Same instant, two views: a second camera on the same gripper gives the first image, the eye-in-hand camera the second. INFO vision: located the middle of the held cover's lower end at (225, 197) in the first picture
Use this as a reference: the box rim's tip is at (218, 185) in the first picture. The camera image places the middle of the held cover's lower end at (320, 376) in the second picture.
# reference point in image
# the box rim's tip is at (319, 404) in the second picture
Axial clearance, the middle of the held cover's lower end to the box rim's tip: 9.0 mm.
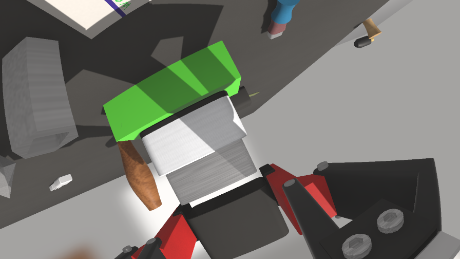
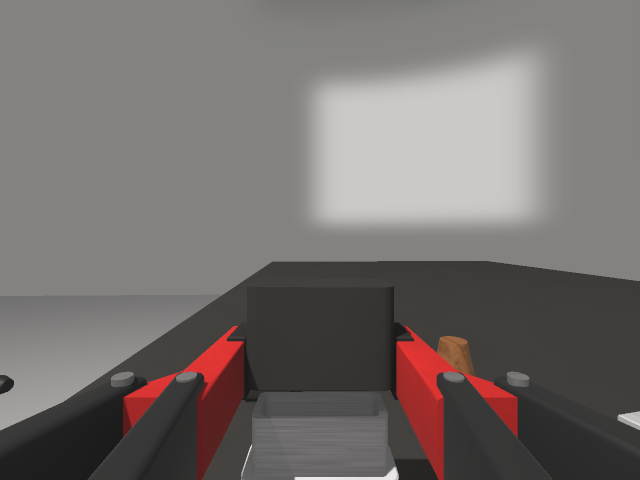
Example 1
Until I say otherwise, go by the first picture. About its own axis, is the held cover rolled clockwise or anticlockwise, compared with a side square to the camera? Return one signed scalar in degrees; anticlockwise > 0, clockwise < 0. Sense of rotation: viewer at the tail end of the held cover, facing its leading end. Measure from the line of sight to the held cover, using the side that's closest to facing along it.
10

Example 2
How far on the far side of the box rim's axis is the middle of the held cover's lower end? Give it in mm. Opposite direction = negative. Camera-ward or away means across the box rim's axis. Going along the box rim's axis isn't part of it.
2

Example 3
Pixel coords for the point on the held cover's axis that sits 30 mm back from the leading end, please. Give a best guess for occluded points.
(246, 236)

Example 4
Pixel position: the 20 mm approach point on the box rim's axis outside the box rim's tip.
(234, 214)

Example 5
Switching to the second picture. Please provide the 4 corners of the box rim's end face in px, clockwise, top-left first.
(260, 391), (379, 391), (389, 418), (250, 418)

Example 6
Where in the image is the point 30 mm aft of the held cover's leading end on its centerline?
(320, 294)

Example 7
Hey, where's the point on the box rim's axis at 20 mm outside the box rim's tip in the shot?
(319, 348)

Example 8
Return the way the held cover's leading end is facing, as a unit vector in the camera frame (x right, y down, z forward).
[0.00, 1.00, 0.00]

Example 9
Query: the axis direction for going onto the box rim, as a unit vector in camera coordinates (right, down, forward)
[0.00, 1.00, 0.00]

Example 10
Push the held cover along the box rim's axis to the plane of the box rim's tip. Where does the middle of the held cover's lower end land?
(320, 400)

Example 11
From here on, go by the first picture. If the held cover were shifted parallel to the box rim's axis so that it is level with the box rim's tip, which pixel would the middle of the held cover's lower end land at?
(218, 184)
